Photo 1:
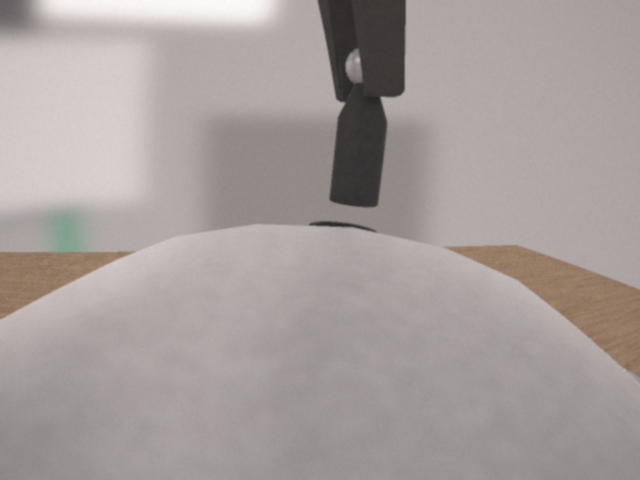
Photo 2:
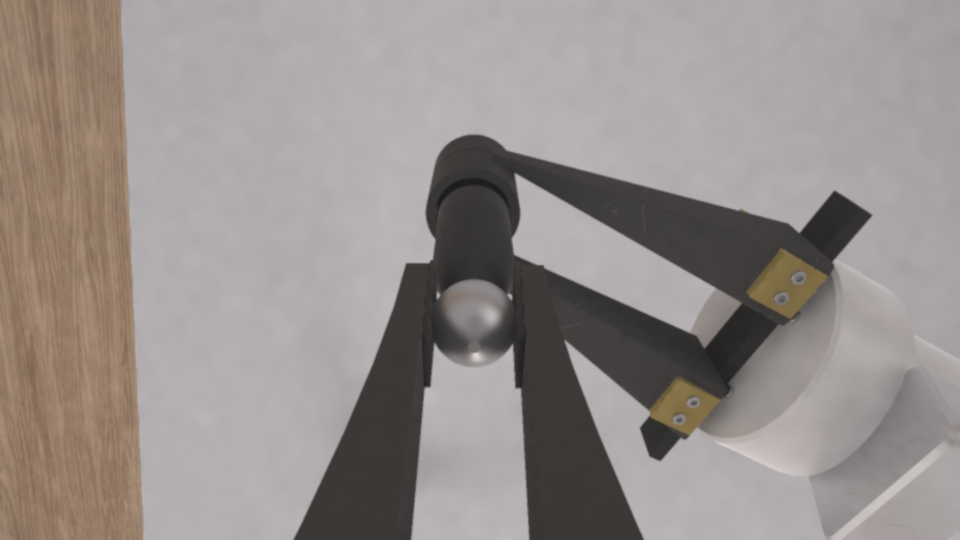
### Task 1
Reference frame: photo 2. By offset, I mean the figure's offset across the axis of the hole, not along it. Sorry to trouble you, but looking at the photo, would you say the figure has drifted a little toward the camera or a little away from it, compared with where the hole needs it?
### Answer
toward
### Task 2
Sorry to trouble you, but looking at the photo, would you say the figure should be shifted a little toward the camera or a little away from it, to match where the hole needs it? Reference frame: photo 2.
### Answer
away
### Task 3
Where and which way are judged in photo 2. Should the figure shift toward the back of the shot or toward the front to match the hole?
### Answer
Toward the back
